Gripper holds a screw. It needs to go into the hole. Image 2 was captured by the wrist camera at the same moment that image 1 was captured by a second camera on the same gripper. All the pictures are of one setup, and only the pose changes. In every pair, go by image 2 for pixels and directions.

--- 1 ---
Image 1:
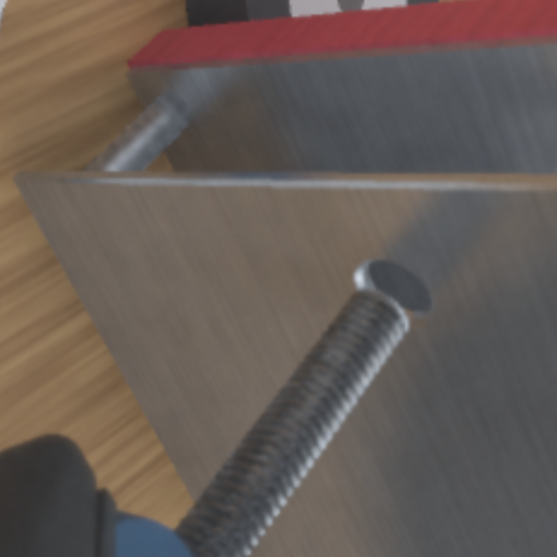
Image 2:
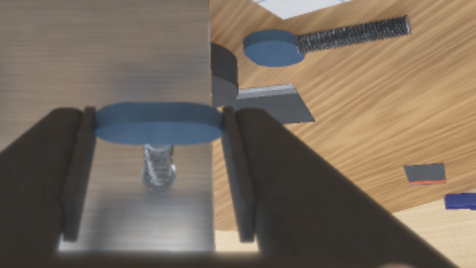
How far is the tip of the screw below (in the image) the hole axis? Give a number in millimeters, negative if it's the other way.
0.0
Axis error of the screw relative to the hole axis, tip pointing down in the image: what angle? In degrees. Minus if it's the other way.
0
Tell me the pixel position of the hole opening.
(158, 174)

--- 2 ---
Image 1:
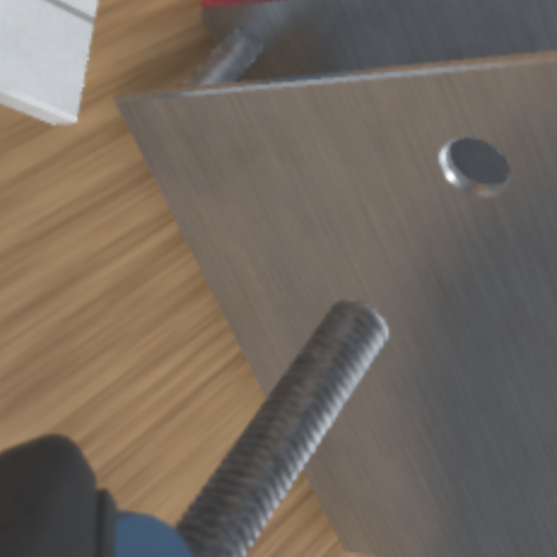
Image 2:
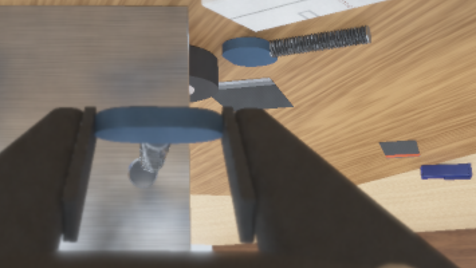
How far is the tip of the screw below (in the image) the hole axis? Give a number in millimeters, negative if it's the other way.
1.2
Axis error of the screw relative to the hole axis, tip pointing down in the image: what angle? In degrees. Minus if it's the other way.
-1
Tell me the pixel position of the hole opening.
(142, 172)
